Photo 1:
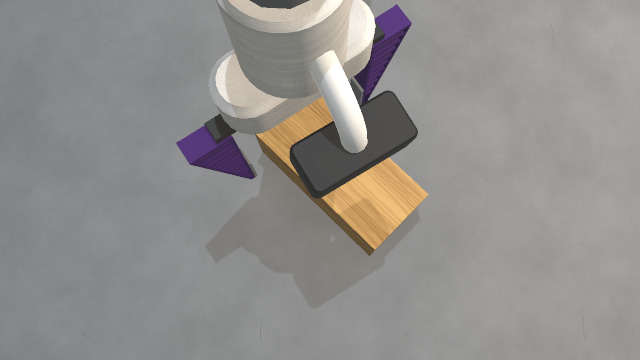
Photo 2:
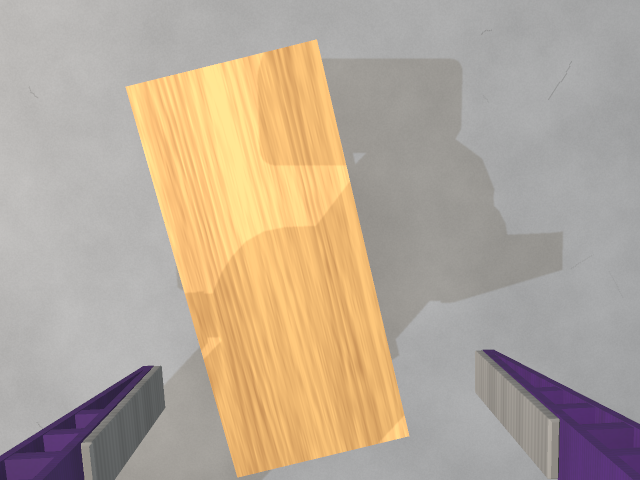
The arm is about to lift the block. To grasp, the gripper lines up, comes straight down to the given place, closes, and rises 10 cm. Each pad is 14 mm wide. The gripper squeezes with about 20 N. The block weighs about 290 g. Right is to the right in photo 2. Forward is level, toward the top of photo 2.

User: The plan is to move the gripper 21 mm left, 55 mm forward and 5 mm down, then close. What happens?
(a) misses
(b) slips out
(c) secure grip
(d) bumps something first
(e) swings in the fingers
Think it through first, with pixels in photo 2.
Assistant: Open fingertips: [93, 206] and [406, 192]
Their height above the table: 66 mm
Way in: clear.
Between the pads: nothing. They close 9 mm short of it.
Answer: a

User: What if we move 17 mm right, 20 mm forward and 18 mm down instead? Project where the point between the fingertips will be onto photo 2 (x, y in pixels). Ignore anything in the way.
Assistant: [368, 298]

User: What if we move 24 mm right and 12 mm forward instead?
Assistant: [400, 339]
